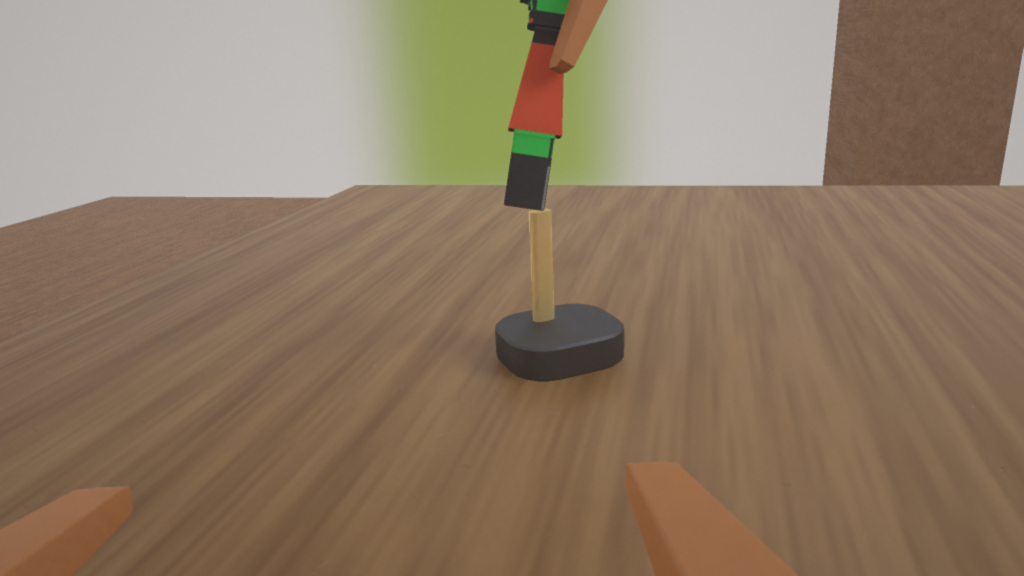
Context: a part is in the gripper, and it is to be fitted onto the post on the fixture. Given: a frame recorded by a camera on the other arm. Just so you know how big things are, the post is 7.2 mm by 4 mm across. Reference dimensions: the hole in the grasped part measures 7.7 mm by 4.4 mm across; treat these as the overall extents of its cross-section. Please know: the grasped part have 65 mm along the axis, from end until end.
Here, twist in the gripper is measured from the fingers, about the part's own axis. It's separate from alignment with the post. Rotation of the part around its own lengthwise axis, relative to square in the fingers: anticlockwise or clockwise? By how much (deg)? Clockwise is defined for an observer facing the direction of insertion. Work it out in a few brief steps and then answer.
Across its leading end, its midline runs from [503, 205] to [543, 211]
Square in the fingers, that would run from [505, 205] to [541, 210]
So it's rolled about 23° clockwise
Final answer: clockwise, 23°

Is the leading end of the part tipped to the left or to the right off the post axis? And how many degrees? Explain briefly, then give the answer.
Leading end at [523, 208]
50 mm back along its center line: [549, 34]
If it were straight, that would be at [515, 27]
The difference has a component of 33.9 px to the right
At about 3.6 px/mm, that's 33.9 / 3.6 = 9.4 mm
Its upper end leans asin(9.4 / 50) = 11° that way, so its leading end points to the left
Final answer: left, 11°

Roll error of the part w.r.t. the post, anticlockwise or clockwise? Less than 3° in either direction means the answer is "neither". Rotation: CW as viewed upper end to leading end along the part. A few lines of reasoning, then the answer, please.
Across its leading end, its midline runs from [503, 205] to [543, 211]
Matched to the post, that would run from [505, 205] to [541, 210]
So it's rolled about 23° clockwise
Final answer: clockwise

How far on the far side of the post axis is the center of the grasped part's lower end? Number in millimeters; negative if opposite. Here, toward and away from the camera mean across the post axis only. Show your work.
Leading end at [523, 208], post at [539, 210]
Gap along the axis ≈ 2.7 mm
Pushed straight on, it lands at [523, 217]
Its miss has a component of 5.9 px nearer to the camera
Scale that way ≈ 0.77 px/mm
Offset = 5.9 / 0.77 = 7.7 mm
Final answer: -7.7

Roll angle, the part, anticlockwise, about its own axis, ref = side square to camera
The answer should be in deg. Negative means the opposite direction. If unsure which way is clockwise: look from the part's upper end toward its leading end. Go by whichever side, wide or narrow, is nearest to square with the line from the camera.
+1

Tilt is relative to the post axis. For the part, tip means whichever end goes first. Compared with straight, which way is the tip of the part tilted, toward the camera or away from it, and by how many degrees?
Toward the camera, 13°

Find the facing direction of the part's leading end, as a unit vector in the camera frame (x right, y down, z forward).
[-0.15, 0.98, 0.11]

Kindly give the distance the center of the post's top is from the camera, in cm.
22.1 cm
